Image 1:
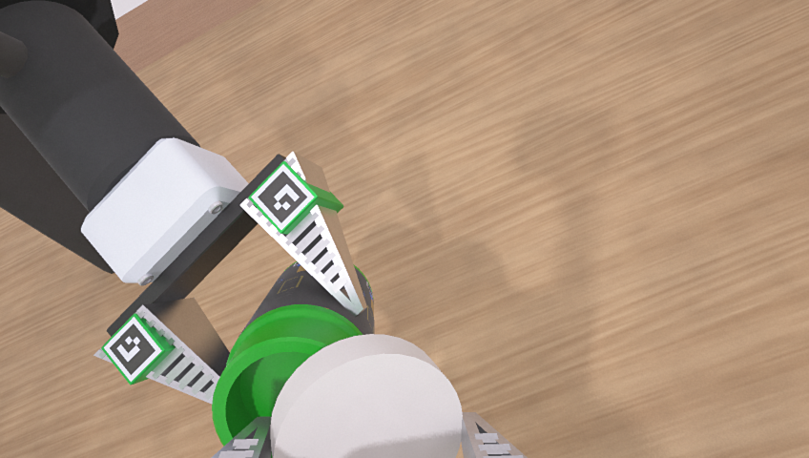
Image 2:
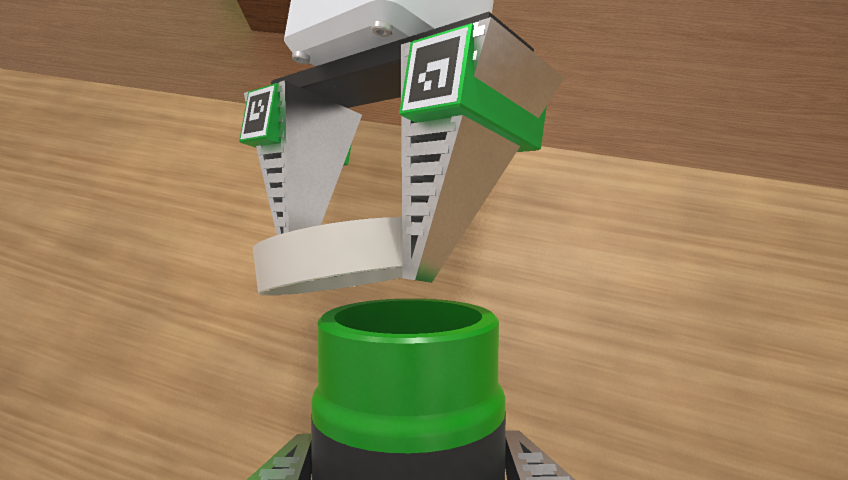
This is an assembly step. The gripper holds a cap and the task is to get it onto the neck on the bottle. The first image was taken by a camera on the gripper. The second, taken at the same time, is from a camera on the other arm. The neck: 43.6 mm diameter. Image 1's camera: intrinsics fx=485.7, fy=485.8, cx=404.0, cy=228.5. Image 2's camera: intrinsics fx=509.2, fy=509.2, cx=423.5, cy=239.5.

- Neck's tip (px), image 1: x=291, y=412
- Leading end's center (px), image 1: x=362, y=417
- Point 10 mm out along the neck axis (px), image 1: x=285, y=433
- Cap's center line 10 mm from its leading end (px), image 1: x=372, y=440
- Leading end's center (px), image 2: x=351, y=281
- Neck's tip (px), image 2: x=408, y=314
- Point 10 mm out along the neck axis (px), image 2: x=408, y=274
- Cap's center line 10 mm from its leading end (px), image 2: x=346, y=244
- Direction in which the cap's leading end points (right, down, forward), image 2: [0.16, 0.98, -0.13]
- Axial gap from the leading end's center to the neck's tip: 6 mm
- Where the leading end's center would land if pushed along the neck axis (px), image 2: x=352, y=304
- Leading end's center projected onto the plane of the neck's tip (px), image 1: x=362, y=405
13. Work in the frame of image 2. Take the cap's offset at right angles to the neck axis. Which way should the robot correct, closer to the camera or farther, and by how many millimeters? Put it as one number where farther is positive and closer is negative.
-14 mm
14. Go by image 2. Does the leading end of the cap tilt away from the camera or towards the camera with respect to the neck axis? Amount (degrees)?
Towards, 13°
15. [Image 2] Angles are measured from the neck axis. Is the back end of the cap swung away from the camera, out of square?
Yes
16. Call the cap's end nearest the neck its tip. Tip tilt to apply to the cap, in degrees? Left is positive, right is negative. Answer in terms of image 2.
+8°
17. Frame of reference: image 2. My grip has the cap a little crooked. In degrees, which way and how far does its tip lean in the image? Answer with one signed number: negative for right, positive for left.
-8°
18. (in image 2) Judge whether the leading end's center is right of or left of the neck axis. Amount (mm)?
Left, 14 mm
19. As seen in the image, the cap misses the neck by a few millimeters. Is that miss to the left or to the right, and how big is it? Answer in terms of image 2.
To the left, 14 mm
